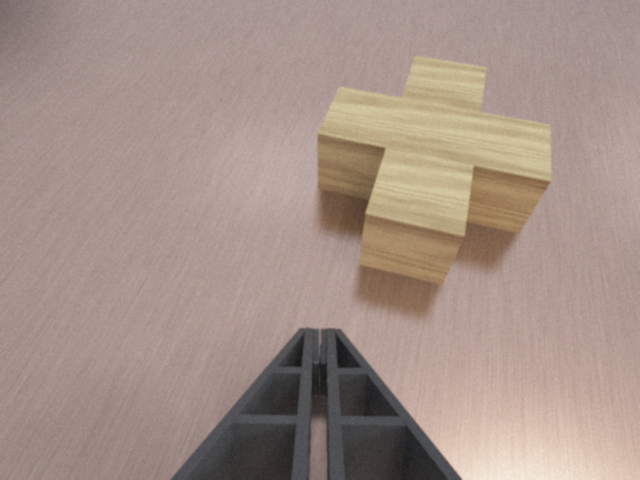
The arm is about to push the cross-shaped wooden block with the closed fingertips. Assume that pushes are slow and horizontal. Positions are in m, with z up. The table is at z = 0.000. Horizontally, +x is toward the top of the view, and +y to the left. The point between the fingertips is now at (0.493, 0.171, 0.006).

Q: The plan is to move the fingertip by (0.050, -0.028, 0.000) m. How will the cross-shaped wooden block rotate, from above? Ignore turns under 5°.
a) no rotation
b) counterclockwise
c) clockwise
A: a

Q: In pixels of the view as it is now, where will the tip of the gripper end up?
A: (398, 210)

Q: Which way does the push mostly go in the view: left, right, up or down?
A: up

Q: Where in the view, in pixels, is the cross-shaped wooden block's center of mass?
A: (427, 158)

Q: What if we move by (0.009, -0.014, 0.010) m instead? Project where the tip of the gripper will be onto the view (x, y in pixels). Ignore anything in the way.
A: (371, 297)

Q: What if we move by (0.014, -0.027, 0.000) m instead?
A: (407, 300)
